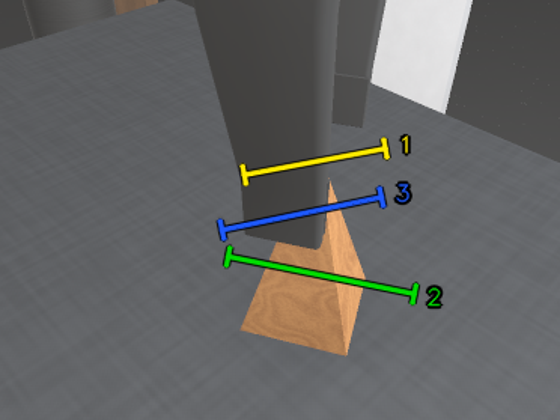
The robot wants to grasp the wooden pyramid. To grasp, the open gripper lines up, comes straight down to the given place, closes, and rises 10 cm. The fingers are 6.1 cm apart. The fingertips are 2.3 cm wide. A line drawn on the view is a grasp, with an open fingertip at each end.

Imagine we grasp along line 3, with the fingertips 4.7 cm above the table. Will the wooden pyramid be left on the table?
No
